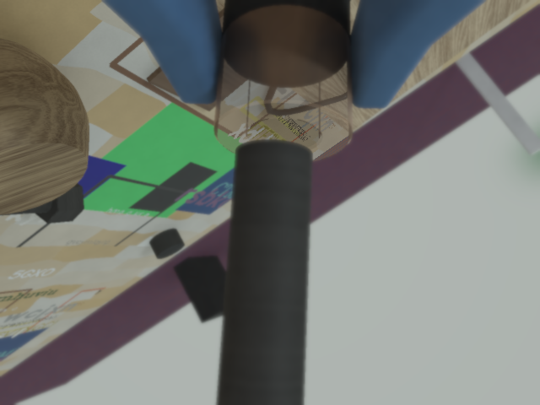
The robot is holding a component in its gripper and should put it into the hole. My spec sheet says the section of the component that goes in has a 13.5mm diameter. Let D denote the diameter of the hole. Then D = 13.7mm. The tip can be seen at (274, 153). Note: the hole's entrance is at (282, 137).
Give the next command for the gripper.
Swing the component's rear end 5 degrees toward the camera, pivoting on its tip. Move the component 1.5 mm right and 3.1 mm away from the camera. Then slide it straight in.
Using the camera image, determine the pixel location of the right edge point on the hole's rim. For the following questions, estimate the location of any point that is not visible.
(319, 139)
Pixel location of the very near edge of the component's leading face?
(274, 139)
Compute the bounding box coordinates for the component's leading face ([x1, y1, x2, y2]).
[235, 139, 312, 166]
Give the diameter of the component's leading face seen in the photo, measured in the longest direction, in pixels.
77
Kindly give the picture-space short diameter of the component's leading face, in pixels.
26
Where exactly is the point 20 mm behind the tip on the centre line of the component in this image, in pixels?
(267, 268)
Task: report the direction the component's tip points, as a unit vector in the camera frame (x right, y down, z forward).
[0.05, -0.97, 0.23]
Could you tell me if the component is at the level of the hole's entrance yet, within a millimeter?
no
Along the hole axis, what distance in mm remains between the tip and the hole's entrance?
4.7 mm
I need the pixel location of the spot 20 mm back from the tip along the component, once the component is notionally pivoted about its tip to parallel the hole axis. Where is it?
(269, 267)
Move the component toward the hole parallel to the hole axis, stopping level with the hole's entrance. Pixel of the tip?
(274, 129)
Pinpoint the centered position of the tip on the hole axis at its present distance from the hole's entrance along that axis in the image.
(282, 161)
